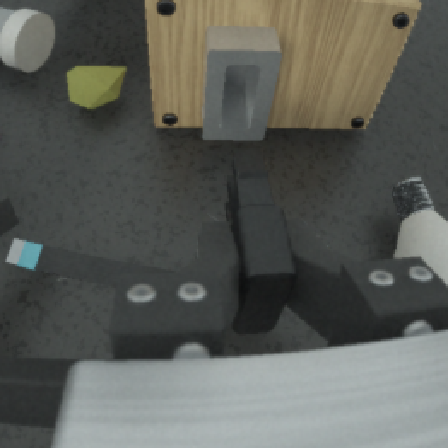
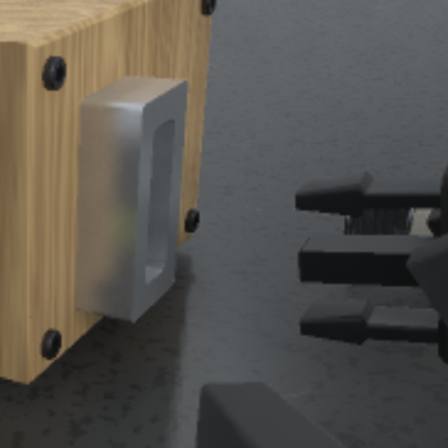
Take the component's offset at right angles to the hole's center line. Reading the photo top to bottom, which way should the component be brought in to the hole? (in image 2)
Toward the top
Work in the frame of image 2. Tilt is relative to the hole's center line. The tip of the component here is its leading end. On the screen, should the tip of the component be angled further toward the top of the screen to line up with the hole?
Yes
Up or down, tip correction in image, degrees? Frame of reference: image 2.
Up 8°
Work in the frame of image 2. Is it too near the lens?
No
